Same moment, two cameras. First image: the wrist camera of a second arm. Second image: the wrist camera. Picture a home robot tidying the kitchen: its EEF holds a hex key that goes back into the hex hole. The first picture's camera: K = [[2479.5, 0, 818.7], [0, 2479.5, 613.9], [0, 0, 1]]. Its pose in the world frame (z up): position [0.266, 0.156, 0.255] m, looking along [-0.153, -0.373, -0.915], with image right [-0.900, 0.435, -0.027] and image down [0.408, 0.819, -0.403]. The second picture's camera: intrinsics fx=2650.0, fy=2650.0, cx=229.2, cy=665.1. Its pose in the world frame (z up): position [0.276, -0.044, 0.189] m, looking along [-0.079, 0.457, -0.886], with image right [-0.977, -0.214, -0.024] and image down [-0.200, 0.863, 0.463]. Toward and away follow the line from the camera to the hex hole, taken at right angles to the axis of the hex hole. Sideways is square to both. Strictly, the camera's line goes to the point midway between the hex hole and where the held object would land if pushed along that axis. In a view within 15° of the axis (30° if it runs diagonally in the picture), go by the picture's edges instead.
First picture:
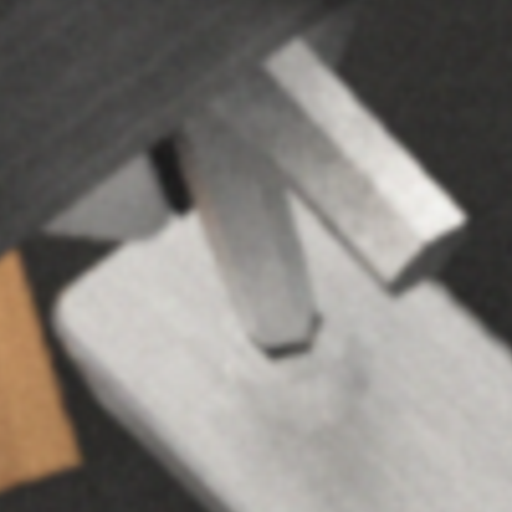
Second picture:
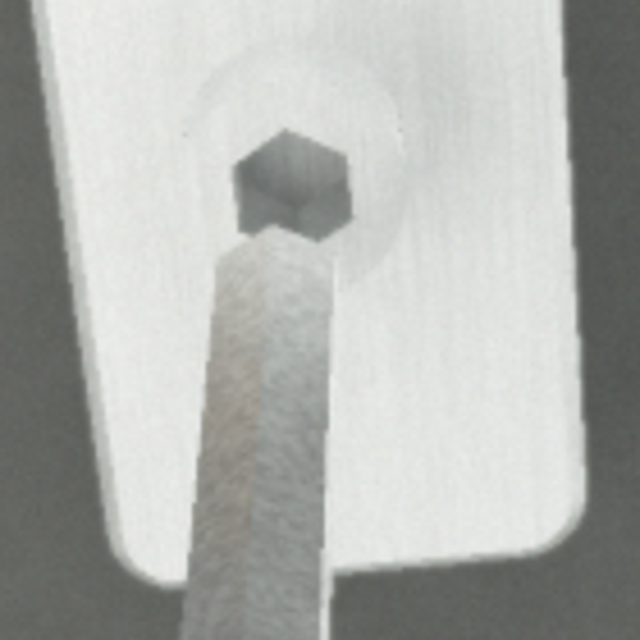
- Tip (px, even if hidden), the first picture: (277, 312)
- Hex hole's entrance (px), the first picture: (284, 327)
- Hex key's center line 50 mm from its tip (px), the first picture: (219, 133)
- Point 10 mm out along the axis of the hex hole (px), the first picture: (263, 278)
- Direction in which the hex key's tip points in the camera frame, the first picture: [-0.12, 0.18, 0.98]
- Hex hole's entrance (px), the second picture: (292, 193)
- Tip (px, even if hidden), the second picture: (279, 277)
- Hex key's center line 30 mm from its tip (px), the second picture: (258, 601)
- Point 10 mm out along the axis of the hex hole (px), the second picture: (291, 244)
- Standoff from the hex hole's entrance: 0.78 cm
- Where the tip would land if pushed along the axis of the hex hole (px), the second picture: (280, 237)
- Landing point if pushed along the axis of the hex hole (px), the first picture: (293, 349)
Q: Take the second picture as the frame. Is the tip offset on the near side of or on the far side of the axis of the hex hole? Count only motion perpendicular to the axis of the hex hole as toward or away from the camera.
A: Far side
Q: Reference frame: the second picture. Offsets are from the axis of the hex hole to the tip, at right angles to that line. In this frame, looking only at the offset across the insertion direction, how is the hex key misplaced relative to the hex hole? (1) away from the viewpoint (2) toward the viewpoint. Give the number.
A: 1
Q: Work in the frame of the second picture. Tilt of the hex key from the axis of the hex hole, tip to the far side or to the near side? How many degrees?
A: Near side, 15.5°
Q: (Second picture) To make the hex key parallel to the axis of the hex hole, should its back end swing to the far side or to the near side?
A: Near side
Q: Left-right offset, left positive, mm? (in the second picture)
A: 0.7 mm
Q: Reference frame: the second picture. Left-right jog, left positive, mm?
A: -0.7 mm
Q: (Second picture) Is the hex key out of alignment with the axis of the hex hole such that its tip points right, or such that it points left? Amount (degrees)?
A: Right, 1.5°
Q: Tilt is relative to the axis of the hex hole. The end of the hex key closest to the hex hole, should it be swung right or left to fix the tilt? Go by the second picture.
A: It should be swung left.
